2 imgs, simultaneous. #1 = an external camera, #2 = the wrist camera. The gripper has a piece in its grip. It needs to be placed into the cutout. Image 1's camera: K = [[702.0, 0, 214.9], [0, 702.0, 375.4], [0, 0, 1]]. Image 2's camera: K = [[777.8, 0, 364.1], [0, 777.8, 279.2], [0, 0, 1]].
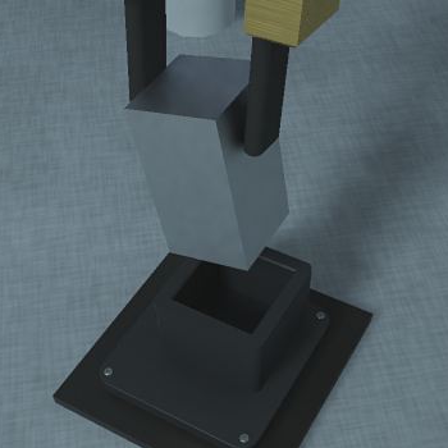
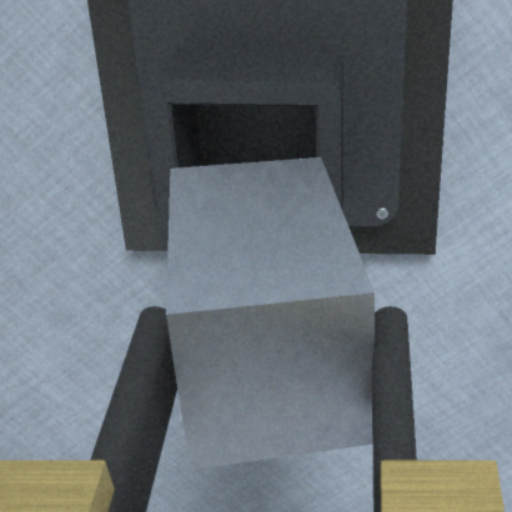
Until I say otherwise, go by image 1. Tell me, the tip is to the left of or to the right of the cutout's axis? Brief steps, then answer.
Tip at (229, 232), cutout at (233, 284)
Gap along the axis ≈ 24.7 mm
Pushed straight in, it lands at (230, 273)
Its miss has a component of 2.6 px left
Scale that way ≈ 2.31 px/mm
Offset = 2.6 / 2.31 = 1.1 mm
Answer: Left

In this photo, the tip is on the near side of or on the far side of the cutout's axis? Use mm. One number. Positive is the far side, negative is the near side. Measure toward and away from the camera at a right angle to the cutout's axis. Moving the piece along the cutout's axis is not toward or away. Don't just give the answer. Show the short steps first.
Image 1: tip at (229, 232), cutout at (233, 284)
Image 2: tip at (252, 229), cutout at (247, 174)
Let g be the gap along the axis, d the offset away from image 1's camera, and s the offset to the right in image 1
s ≈ -1.1 mm
In image 1 it looks 20.8 mm out along the axis: 0.65 g + 0.76 d = 20.8
In image 2 it looks 5.6 mm across the axis (right is positive): 0.78 d - 0.63 s = 5.6
Solving: g = 24.6 mm, d = 6.3 mm
Answer: 6.3

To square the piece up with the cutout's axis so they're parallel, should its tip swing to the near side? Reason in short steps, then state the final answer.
If it were straight, the piece would be seen about 45° from end-on
It's seen about 52° from end-on
Its tail end leans 52 - 45 = 7° to the far side, so its tip points to the near side
Answer: No

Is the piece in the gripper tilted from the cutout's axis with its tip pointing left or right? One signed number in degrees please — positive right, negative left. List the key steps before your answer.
Tip at (229, 232)
50 mm back along its center line: (204, 121)
If it were straight, that would be at (226, 128)
The difference has a component of 22.6 px left
At about 2.86 px/mm, that's 22.6 / 2.86 = 7.9 mm
Its tail end leans asin(7.9 / 50) = 9° that way, so its tip points right
Answer: 9
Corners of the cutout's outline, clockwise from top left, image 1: (217, 239), (294, 270), (251, 332), (172, 298)
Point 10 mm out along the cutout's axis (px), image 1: (233, 268)
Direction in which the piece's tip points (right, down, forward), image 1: [0.19, 0.63, 0.75]
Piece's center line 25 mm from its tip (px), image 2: (260, 279)
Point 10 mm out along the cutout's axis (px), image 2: (242, 188)
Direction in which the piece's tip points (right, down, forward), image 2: [-0.20, -0.51, 0.84]
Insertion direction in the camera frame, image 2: [0.00, -0.50, 0.87]
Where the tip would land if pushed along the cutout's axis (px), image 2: (263, 190)
